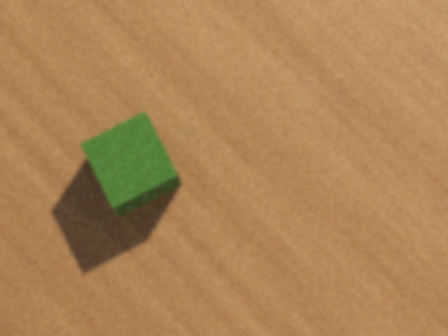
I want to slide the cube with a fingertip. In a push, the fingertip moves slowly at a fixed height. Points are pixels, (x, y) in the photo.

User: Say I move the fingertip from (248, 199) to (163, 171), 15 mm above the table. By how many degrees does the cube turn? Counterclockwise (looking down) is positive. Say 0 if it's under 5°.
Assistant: 0

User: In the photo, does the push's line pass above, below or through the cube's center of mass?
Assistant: Through it

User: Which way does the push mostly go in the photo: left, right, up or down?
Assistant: left
